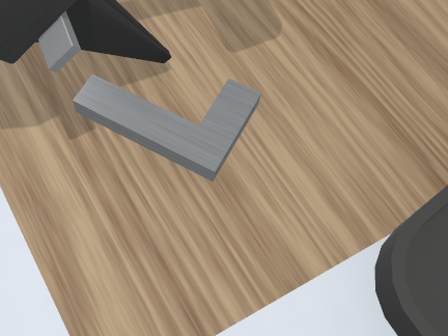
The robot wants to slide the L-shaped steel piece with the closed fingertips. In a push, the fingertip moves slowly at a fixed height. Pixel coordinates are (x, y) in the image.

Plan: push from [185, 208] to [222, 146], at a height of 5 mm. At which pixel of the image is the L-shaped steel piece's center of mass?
[173, 123]

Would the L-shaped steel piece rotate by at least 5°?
Yes
